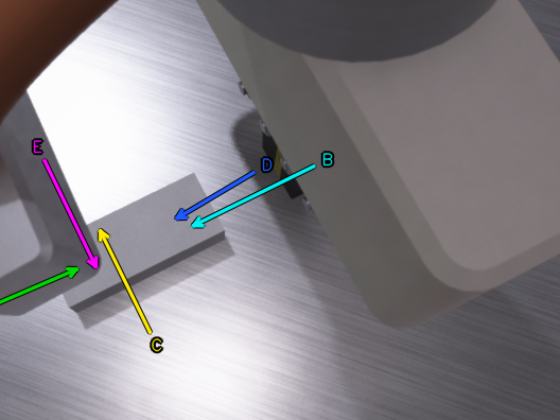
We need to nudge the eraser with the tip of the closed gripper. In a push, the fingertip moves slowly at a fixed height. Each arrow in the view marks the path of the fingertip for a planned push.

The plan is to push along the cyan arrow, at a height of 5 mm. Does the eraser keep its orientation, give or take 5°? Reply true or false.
true
